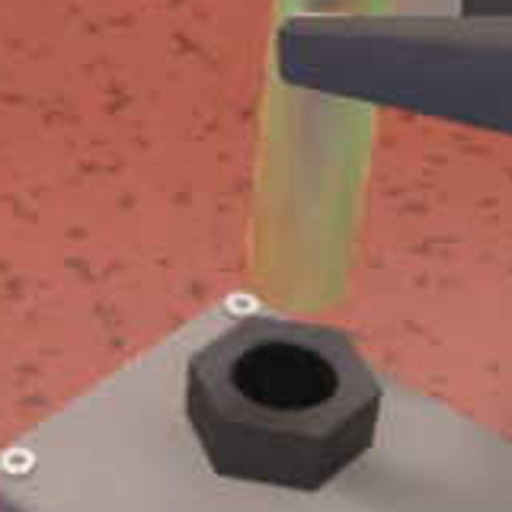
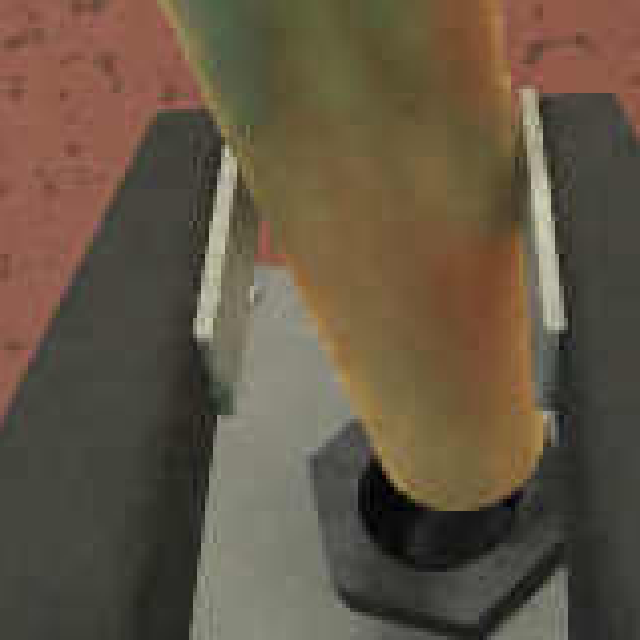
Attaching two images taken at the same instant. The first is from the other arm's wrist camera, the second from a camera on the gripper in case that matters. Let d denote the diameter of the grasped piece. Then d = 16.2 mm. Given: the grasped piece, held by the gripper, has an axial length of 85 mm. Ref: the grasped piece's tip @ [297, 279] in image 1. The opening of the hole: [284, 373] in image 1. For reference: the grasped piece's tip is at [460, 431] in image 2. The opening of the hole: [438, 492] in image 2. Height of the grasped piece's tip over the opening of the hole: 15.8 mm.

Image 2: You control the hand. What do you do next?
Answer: Shift the grasped piece 4 mm to the left. Then push it straight in.
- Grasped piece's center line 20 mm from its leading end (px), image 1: [311, 172]
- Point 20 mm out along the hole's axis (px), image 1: [297, 273]
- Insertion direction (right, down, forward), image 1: [0.03, 0.76, 0.65]
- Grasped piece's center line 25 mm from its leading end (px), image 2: [428, 318]
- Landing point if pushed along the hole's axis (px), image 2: [474, 481]
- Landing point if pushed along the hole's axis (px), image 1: [287, 357]
